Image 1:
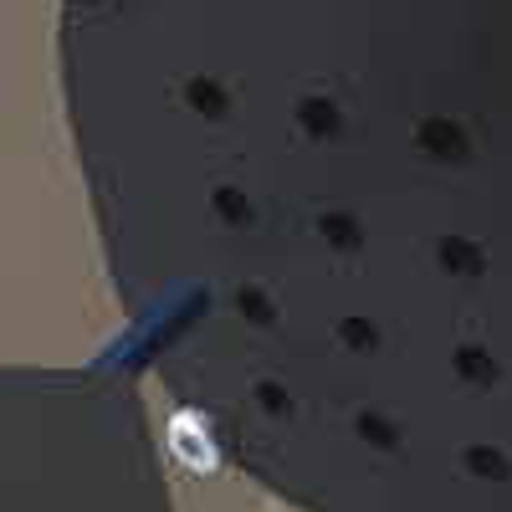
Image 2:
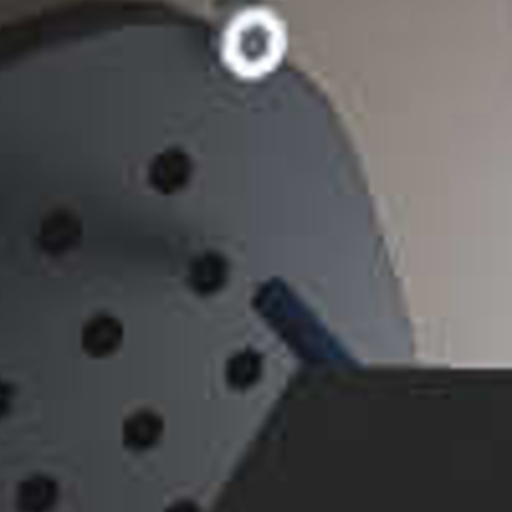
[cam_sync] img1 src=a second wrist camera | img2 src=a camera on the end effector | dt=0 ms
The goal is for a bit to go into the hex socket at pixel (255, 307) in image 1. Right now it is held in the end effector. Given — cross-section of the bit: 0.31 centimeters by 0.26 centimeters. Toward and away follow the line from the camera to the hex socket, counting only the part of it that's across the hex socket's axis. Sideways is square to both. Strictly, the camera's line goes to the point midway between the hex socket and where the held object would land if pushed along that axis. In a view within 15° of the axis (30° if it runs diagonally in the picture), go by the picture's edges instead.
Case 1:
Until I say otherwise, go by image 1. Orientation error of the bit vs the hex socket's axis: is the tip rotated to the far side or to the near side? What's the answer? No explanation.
Far side
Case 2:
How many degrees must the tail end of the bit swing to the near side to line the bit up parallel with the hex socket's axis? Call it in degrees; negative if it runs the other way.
-10
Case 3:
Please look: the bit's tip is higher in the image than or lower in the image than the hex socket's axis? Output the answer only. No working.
Higher
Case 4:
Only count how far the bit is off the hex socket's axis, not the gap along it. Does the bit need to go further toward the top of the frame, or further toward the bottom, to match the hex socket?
Further toward the bottom
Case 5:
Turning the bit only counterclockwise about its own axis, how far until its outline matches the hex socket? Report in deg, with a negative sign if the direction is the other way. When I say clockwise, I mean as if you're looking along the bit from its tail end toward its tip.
10
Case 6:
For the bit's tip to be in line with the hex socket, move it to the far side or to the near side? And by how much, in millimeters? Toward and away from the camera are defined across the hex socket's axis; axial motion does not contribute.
Near side, 0.3 mm
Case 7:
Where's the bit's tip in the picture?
(193, 296)
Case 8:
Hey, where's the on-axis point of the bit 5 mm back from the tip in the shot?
(153, 334)
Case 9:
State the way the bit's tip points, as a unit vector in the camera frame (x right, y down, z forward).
[0.53, -0.41, 0.74]
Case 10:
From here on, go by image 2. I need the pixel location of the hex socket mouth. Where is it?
(208, 274)
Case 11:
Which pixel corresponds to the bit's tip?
(270, 295)
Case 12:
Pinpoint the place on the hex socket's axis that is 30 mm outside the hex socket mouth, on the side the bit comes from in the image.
(486, 452)
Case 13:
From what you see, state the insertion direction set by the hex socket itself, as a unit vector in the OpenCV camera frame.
[-0.62, -0.25, 0.74]
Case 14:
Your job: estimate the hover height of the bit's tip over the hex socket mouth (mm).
2.7 mm
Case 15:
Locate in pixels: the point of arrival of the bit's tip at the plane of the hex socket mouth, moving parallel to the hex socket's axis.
(249, 282)
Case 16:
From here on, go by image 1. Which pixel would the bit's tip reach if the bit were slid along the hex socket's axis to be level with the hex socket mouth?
(218, 273)
